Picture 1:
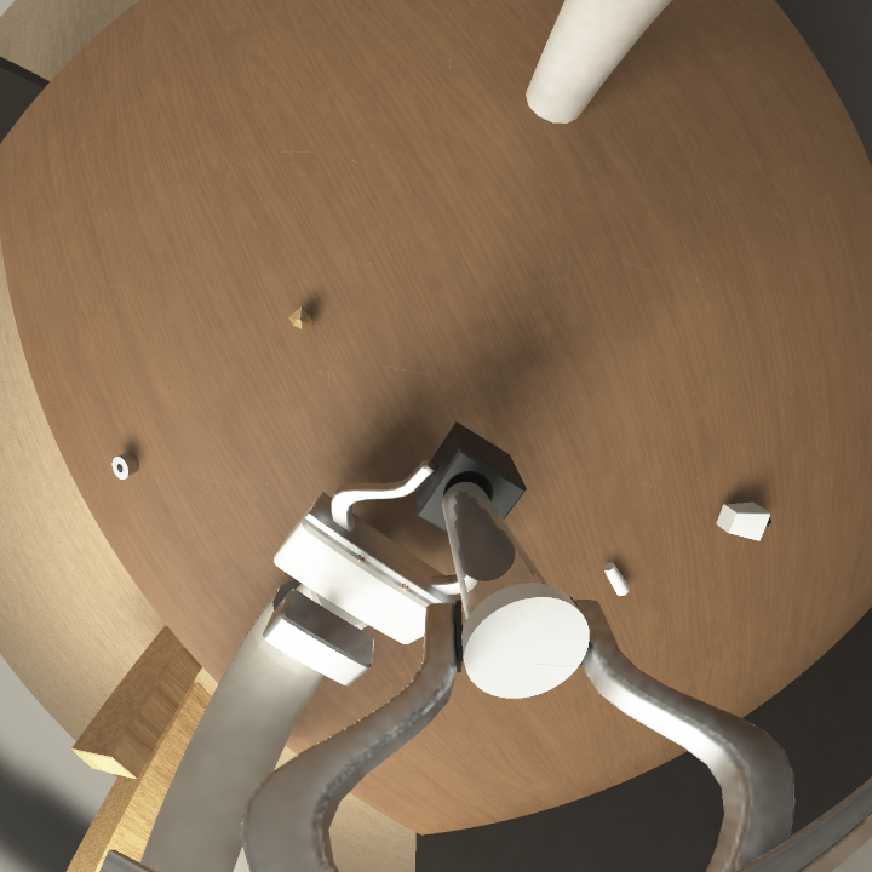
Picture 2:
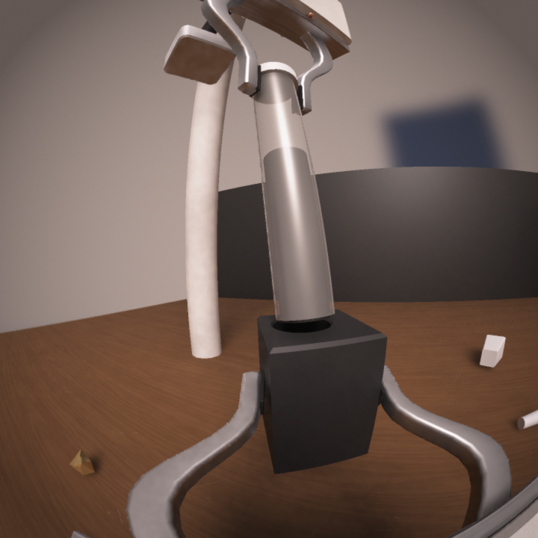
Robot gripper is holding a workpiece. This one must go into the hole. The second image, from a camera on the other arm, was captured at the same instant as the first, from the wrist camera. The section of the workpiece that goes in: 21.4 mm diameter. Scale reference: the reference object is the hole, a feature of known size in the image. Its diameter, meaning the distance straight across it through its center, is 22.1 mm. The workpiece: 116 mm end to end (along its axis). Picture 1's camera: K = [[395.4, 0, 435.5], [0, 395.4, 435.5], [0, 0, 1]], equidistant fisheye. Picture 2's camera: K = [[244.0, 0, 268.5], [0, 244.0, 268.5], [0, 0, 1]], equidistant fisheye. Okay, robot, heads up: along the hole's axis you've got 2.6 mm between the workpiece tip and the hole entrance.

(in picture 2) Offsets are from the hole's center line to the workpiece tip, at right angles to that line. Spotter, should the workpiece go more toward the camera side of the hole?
No

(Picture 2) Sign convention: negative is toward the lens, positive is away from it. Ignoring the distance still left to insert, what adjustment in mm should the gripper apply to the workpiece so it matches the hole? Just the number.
4
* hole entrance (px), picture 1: (468, 494)
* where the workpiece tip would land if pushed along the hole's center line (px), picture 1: (464, 501)
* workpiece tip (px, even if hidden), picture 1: (464, 503)
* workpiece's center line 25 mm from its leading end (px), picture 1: (471, 519)
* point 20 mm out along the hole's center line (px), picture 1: (471, 513)

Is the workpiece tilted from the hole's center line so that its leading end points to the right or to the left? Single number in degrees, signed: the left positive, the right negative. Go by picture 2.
-5

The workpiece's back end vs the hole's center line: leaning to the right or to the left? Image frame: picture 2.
left
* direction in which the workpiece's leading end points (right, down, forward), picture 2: [0.10, 0.99, -0.11]
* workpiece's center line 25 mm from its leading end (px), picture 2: (298, 250)
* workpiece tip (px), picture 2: (305, 318)

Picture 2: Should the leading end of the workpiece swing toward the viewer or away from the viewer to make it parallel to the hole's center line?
away
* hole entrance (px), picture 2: (301, 322)
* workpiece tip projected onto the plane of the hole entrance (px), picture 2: (305, 325)

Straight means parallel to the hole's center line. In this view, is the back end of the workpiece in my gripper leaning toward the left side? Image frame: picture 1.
No

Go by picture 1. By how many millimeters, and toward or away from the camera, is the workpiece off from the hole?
3 mm away from the camera.

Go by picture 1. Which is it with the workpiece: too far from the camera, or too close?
Too far from the camera, 3 mm.
